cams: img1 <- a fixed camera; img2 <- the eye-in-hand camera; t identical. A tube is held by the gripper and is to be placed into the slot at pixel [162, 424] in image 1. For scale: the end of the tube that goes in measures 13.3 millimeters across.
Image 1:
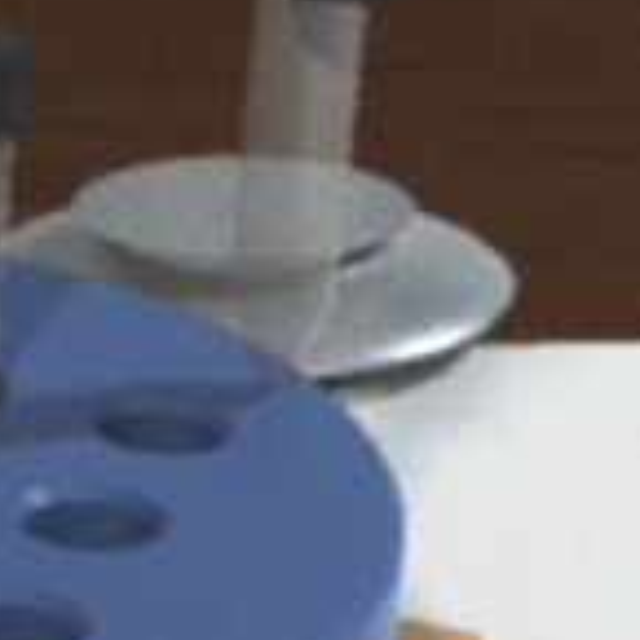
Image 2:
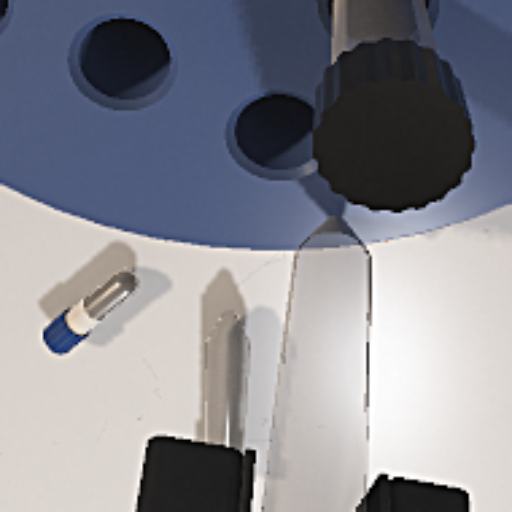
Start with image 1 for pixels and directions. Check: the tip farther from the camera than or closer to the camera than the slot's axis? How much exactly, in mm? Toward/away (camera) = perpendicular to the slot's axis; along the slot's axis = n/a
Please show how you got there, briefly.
Image 1: tip at (273, 379), slot at (162, 424)
Image 2: tip at (335, 222), slot at (279, 137)
Let g be the gap along the axis, d the offset away from image 1's camera, and s the offset to the right in image 1
s ≈ 13.1 mm
In image 1 it looks 6.7 mm out along the axis: 0.92 g + 0.38 d - 0.01 s = 6.7
In image 2 it looks 12.0 mm across the axis (right is positive): 0.98 d - 0.18 s = 12.0
Solving: g = 1.4 mm, d = 14.7 mm
Answer: Farther, 14.7 mm
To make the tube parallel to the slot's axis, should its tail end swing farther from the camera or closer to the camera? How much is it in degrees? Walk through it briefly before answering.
If it were straight, the tube would be seen about 68° from end-on
It's seen about 66° from end-on
Its tail end leans 68 - 66 = 2° closer to the camera, so its tip points farther from the camera
Answer: Farther, 2°
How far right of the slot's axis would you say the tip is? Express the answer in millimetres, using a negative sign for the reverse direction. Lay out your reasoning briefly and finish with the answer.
Tip at (273, 379), slot at (162, 424)
Gap along the axis ≈ 1.3 mm
Pushed straight in, it lands at (272, 388)
Its miss has a component of 105.6 px right
Scale that way ≈ 8.09 px/mm
Offset = 105.6 / 8.09 = 13.1 mm
Answer: 13.1
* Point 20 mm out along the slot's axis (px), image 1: (176, 268)
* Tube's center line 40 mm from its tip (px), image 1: (303, 78)
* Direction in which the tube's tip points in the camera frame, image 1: [-0.10, 0.96, 0.25]
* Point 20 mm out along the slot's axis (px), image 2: (270, 204)
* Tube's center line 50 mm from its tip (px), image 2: (319, 444)
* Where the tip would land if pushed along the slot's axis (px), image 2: (336, 218)
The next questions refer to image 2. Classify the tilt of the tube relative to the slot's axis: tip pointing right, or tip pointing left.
Right
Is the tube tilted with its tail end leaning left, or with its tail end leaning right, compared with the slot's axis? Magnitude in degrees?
Left, 2°
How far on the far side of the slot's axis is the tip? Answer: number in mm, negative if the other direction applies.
16.4
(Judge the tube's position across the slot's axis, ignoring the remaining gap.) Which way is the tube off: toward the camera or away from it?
Away from the camera, 16.4 mm.
